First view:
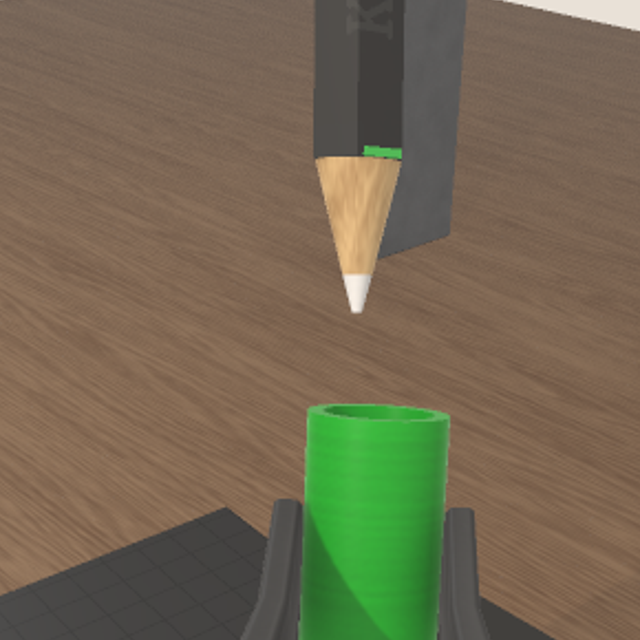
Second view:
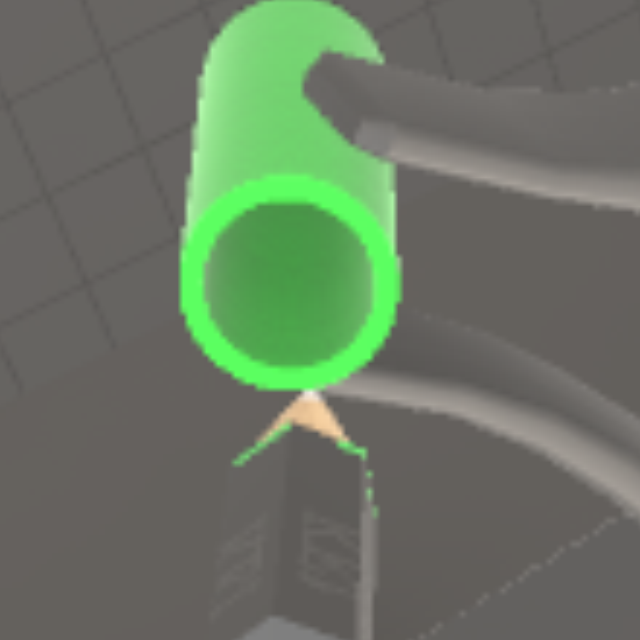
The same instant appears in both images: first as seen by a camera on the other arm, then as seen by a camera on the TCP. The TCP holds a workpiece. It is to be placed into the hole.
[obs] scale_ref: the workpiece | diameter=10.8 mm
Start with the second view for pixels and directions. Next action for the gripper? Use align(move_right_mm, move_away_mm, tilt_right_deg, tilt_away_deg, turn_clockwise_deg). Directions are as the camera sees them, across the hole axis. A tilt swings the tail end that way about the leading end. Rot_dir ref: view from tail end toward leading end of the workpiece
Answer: align(-1.8, -3.8, 1, -2, 0)
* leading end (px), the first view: [356, 312]
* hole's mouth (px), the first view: [379, 412]
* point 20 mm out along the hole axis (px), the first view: [387, 235]
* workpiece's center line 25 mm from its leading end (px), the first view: [359, 76]
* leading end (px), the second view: [310, 395]
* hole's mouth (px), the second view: [289, 286]
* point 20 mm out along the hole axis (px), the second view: [285, 390]
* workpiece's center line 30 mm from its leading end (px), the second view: [295, 587]
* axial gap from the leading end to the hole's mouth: 11.4 mm
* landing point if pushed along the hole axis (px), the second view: [311, 336]
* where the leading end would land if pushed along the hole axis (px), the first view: [352, 414]
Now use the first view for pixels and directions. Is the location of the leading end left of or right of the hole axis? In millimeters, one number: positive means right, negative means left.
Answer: -3.0
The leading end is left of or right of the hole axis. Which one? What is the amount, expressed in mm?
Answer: left, 3.0 mm
